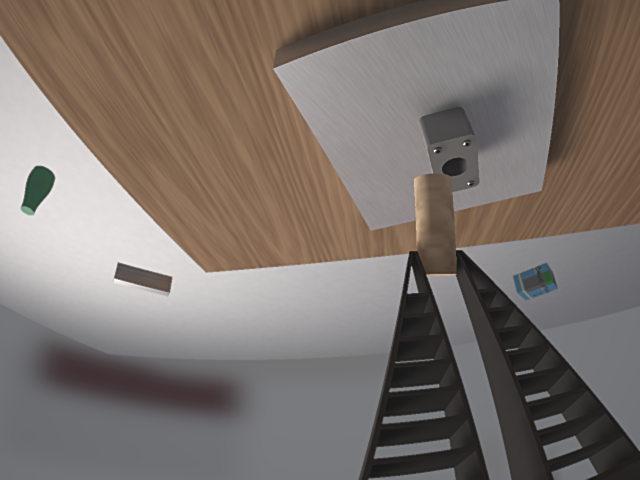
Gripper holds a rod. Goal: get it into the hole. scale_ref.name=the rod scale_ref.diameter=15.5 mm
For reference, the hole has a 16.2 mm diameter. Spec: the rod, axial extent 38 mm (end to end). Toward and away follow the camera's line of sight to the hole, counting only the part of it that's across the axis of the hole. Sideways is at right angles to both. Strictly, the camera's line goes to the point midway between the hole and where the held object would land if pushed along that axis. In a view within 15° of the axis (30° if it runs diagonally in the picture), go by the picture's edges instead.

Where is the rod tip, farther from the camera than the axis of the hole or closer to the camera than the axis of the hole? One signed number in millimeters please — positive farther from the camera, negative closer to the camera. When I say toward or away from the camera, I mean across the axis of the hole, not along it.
-46
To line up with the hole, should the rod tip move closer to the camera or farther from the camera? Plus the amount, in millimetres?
46 mm farther
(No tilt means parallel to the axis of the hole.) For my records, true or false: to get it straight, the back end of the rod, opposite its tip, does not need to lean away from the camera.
True
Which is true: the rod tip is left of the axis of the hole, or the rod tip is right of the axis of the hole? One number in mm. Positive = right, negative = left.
-12
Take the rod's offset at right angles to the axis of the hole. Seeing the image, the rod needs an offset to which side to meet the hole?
The right
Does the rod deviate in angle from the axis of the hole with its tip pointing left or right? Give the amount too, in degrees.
11.1 deg right
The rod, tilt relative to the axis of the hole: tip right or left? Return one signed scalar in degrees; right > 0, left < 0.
11.1
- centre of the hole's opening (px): [455, 167]
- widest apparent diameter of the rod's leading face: 37 px
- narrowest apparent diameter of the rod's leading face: 12 px
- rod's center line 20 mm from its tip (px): [435, 228]
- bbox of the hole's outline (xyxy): [441, 157, 468, 176]
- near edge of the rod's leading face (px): [428, 173]
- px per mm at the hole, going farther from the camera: 1.1
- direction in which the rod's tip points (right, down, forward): [0.01, -0.99, 0.17]
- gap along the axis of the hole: 39 mm
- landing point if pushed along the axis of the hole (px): [414, 116]
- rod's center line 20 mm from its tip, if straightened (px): [442, 220]
